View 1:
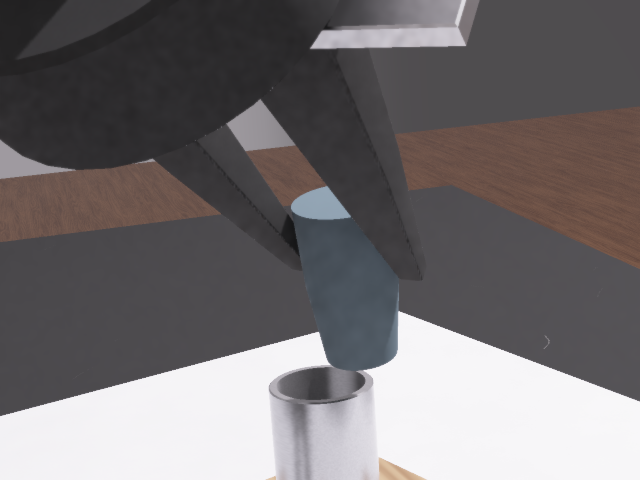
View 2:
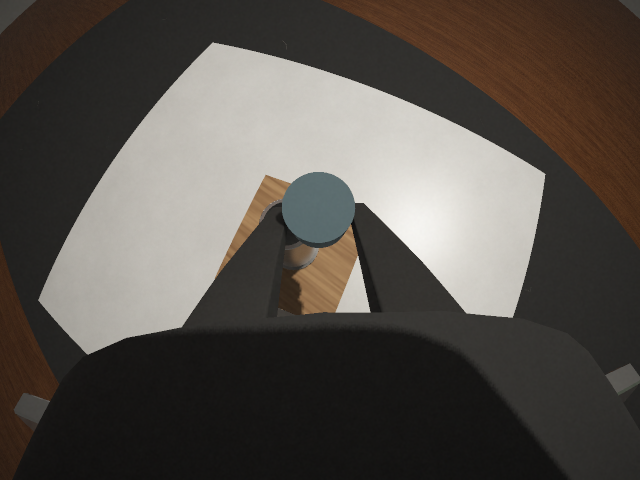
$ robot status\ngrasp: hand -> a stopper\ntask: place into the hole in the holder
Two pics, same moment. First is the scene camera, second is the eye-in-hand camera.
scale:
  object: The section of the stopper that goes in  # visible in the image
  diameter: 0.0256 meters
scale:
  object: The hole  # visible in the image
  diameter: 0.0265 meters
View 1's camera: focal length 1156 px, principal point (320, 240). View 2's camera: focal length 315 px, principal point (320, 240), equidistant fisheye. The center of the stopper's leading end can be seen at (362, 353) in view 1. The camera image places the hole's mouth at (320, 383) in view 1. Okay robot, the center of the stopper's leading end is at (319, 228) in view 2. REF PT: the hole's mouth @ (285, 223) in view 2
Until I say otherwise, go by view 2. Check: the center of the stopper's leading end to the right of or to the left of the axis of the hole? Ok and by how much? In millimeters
Right, 17.0 mm
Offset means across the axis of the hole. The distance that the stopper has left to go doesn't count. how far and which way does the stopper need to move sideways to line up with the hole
17.0 mm left
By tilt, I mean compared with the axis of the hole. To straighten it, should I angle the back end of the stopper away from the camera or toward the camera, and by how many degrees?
Away from the camera, 8 degrees
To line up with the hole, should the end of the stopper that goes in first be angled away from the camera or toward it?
toward
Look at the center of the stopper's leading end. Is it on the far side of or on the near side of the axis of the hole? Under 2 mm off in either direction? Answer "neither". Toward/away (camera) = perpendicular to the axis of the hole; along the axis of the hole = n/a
Near side
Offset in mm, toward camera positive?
12.5 mm
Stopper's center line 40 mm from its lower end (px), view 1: (344, 220)
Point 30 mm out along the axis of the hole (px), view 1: (313, 285)
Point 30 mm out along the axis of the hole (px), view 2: (278, 202)
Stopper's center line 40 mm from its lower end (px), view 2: (318, 209)
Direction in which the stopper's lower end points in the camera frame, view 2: [0.01, 0.14, 0.99]
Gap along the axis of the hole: 14.5 mm
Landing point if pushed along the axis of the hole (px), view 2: (320, 236)
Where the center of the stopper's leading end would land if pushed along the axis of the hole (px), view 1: (365, 401)
